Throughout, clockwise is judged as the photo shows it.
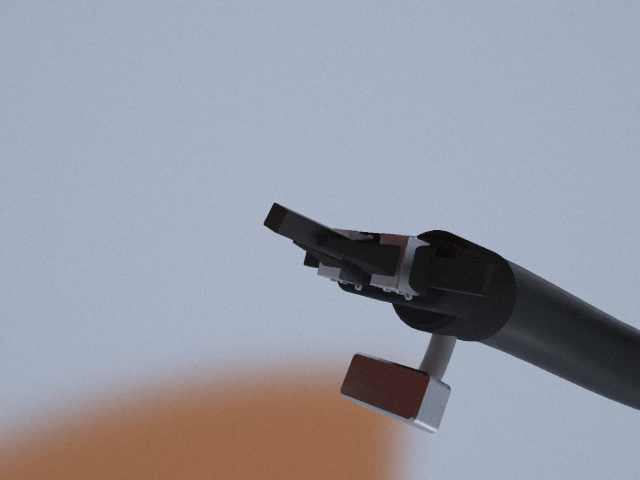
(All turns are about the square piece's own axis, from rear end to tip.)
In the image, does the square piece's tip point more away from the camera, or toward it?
toward
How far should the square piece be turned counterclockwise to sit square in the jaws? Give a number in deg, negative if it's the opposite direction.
16.9
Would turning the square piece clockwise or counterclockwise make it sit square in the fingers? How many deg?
counterclockwise, 16.9°
